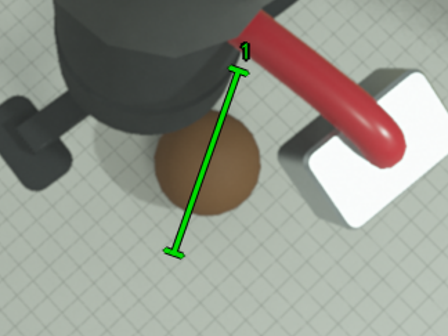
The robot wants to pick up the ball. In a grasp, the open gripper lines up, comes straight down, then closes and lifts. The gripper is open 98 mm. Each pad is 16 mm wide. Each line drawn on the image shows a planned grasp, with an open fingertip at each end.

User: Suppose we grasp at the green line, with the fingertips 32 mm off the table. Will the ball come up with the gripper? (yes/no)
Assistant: yes
